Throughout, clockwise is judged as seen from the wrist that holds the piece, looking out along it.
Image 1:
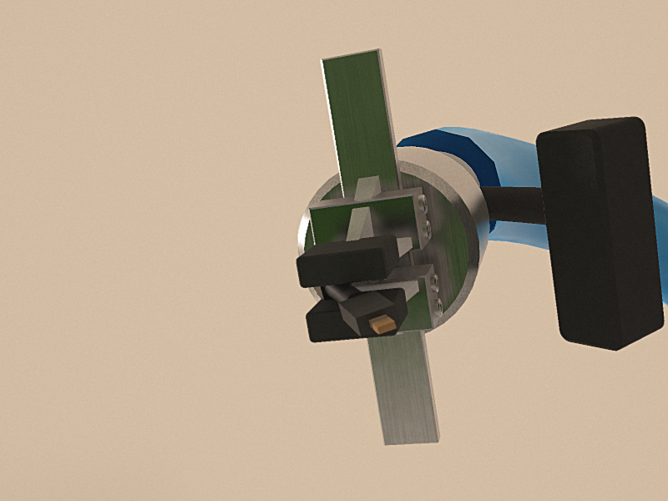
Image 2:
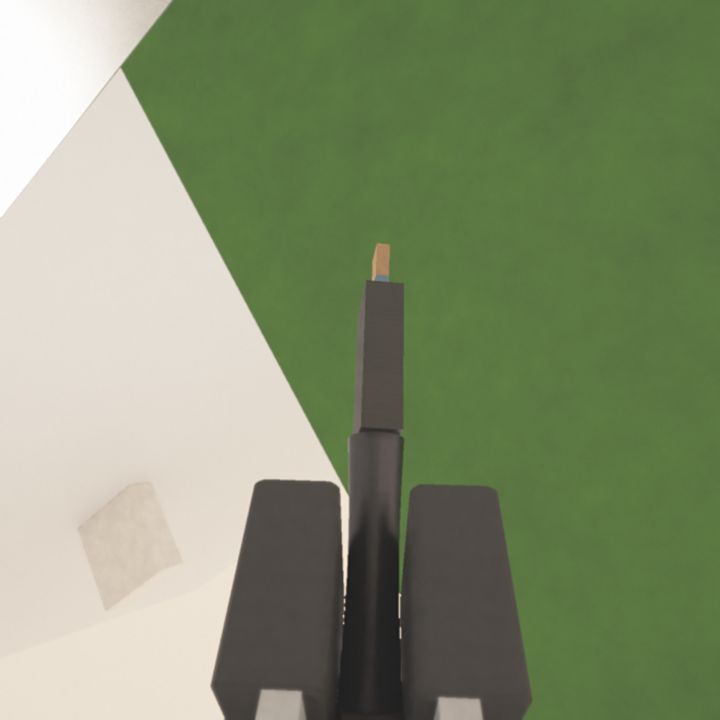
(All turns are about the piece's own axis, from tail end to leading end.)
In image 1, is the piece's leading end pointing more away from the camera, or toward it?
toward

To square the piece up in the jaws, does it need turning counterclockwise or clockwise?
counterclockwise
